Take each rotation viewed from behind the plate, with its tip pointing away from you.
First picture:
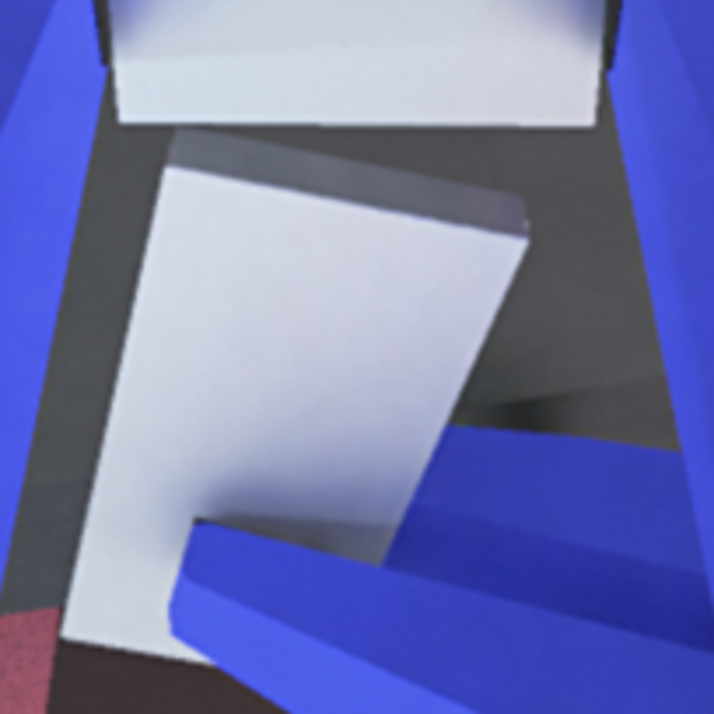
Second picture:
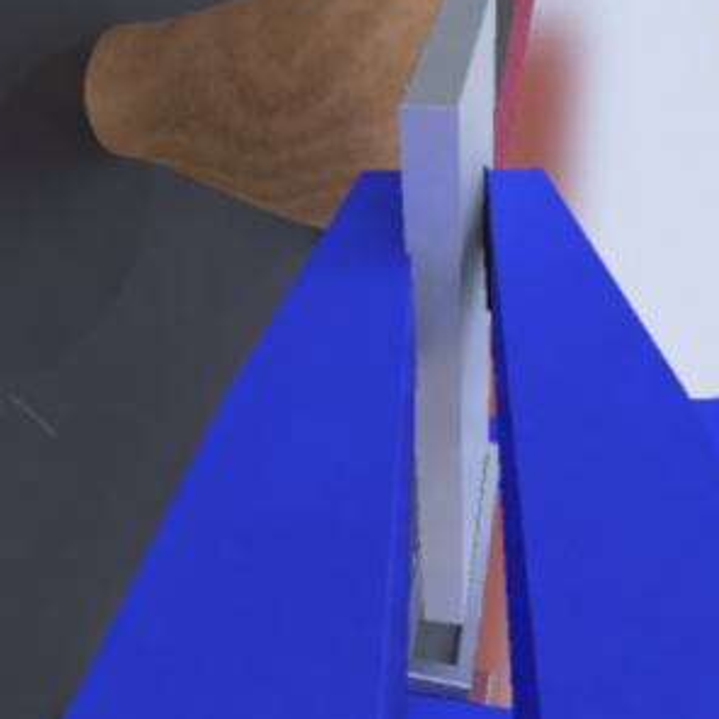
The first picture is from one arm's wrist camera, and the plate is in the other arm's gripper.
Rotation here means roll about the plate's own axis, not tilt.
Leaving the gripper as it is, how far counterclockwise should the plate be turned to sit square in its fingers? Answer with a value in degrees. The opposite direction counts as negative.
8
